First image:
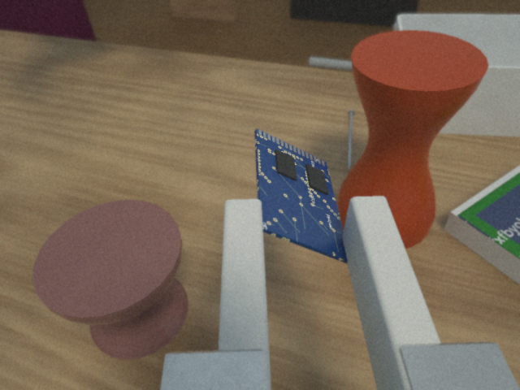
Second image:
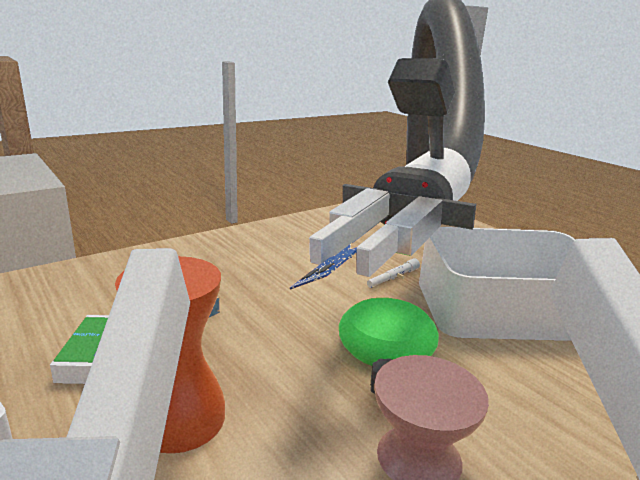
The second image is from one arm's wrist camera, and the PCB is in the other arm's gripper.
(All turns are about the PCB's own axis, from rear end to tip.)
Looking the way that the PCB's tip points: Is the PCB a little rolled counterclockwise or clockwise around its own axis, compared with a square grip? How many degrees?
clockwise, 31°
